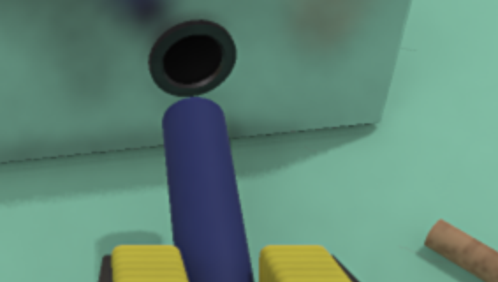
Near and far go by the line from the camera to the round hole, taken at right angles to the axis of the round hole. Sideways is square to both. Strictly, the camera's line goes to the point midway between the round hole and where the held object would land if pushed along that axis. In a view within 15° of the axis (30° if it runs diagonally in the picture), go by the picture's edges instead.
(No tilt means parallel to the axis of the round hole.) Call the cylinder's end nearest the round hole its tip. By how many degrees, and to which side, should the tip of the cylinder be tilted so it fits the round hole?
9° to the left
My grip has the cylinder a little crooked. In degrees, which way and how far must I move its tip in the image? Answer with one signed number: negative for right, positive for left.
9°
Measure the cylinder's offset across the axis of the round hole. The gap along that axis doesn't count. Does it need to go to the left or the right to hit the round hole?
right
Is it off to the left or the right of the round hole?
left
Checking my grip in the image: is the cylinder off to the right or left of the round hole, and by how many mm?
Left, 3.9 mm
